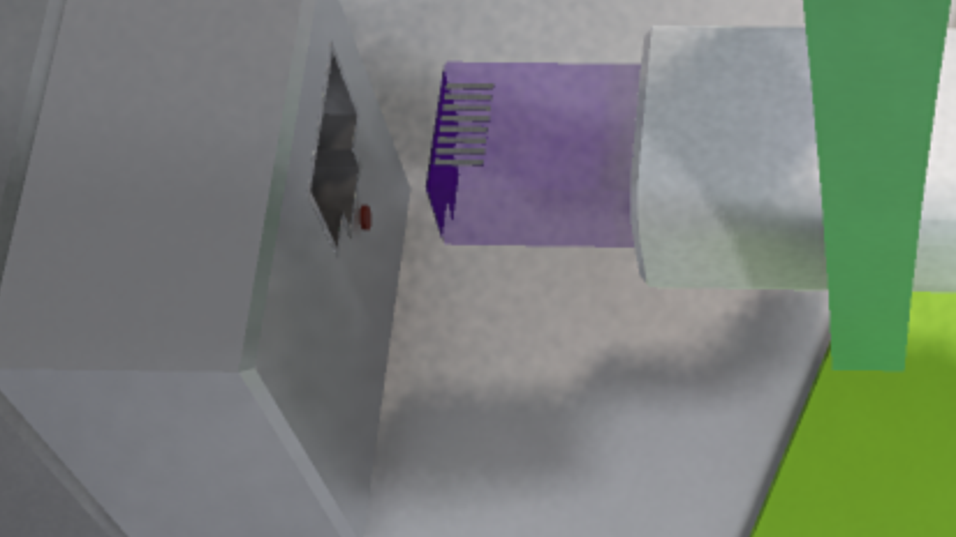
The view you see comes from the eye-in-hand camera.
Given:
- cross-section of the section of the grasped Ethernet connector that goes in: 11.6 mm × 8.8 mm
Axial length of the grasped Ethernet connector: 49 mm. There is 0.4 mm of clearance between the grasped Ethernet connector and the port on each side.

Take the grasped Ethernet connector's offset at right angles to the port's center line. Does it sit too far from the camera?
No.

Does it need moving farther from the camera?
Yes.
